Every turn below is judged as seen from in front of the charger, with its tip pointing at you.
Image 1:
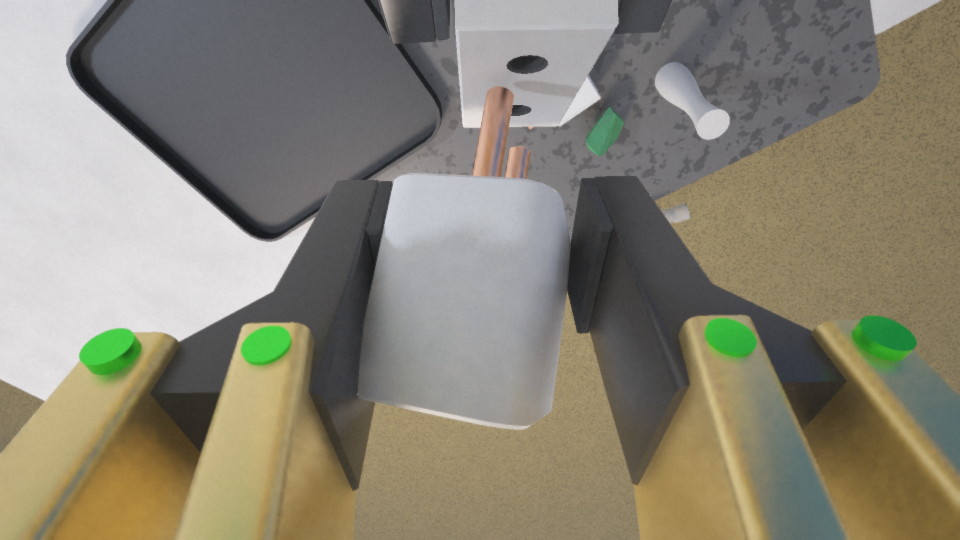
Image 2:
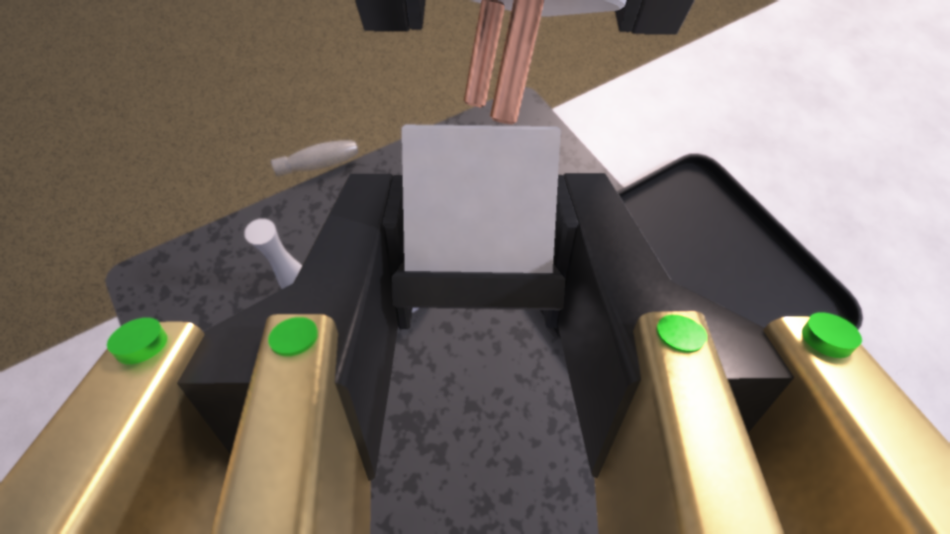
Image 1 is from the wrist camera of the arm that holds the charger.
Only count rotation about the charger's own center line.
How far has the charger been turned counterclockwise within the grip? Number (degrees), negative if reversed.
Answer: -15
